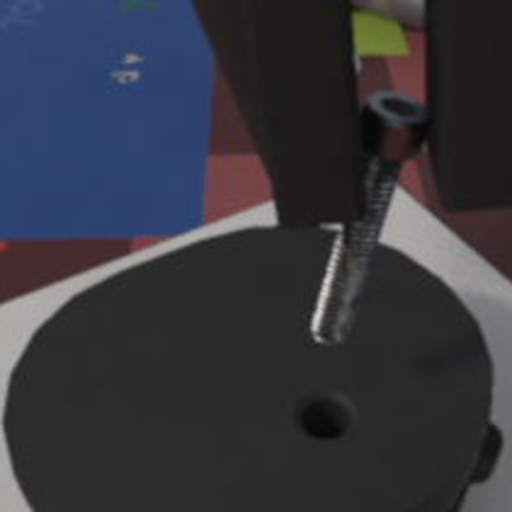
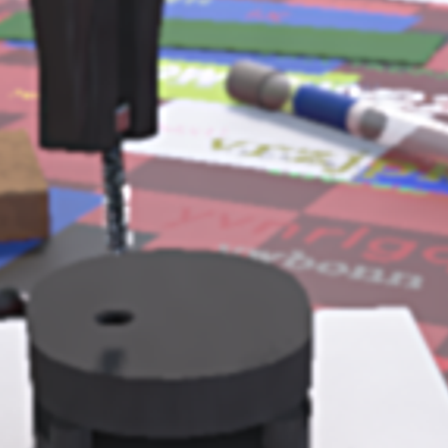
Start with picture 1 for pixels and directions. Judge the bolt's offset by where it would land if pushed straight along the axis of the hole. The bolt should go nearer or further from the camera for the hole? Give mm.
Nearer, 0.9 mm.
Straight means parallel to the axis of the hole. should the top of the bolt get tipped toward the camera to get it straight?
yes
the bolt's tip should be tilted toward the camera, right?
no
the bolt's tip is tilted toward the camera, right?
yes
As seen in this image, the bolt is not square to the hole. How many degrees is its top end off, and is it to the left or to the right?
10.7 degrees, to the right
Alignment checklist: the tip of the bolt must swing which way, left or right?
right
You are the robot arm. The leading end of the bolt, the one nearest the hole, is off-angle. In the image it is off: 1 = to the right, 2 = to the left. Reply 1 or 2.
2
